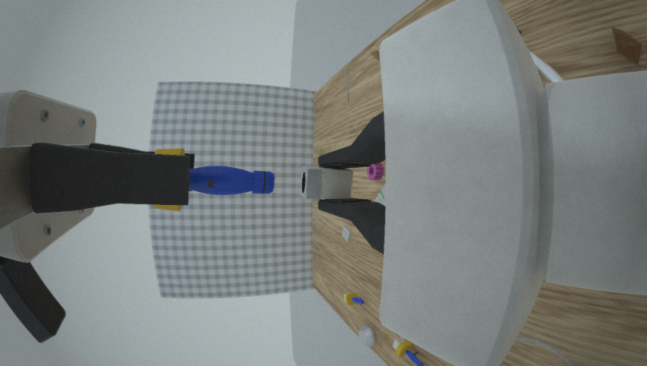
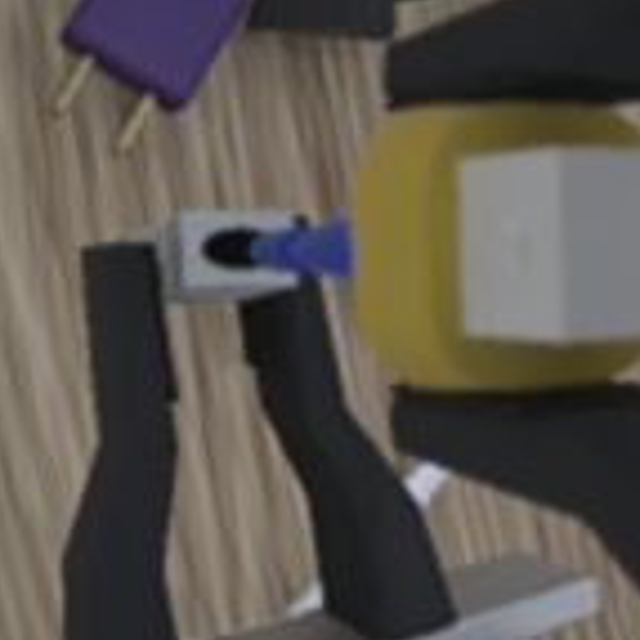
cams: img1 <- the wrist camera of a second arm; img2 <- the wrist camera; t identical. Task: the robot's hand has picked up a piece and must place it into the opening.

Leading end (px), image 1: (272, 182)
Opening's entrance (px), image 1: (303, 182)
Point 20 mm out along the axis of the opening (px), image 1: (261, 181)
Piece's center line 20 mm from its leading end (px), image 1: (228, 180)
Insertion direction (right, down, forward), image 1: [0.92, 0.02, 0.38]
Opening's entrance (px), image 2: (241, 249)
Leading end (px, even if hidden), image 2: (286, 250)
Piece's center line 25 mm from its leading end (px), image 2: (395, 248)
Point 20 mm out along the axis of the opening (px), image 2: (304, 227)
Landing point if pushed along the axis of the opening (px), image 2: (240, 264)
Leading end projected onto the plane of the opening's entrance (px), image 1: (304, 183)
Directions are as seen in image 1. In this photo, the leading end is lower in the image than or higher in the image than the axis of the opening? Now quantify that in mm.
0.5 mm lower
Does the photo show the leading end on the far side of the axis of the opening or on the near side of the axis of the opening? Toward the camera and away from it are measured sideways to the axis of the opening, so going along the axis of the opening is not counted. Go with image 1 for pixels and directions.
Near side
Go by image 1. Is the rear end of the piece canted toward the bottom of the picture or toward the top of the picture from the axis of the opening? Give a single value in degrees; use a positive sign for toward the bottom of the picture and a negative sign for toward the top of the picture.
-1
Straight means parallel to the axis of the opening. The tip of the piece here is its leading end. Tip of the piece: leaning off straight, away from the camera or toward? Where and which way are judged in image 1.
Away
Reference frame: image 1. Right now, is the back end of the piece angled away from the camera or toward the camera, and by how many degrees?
Toward the camera, 6 degrees
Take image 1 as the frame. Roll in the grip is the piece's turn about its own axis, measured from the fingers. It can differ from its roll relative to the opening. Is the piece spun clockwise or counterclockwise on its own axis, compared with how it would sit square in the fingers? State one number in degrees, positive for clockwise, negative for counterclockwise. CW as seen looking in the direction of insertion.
0
